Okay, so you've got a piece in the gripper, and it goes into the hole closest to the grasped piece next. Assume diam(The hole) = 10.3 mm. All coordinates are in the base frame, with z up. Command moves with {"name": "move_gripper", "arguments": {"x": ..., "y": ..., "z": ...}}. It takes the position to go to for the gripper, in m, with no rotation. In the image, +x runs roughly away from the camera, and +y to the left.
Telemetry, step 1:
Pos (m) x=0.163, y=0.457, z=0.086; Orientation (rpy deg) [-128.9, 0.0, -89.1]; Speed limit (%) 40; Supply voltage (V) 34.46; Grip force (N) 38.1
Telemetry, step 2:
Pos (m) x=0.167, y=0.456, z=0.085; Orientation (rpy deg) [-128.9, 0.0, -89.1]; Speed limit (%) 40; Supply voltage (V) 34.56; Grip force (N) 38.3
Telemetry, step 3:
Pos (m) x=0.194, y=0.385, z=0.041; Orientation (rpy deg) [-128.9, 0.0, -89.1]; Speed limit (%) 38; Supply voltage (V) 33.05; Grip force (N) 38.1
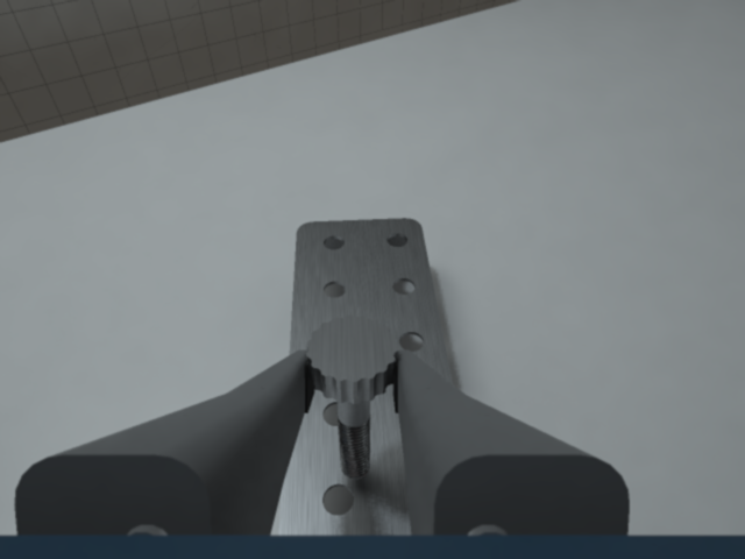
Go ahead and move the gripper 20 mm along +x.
{"name": "move_gripper", "arguments": {"x": 0.214, "y": 0.385, "z": 0.041}}
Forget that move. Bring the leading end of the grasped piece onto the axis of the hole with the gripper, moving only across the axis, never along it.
{"name": "move_gripper", "arguments": {"x": 0.186, "y": 0.391, "z": 0.041}}
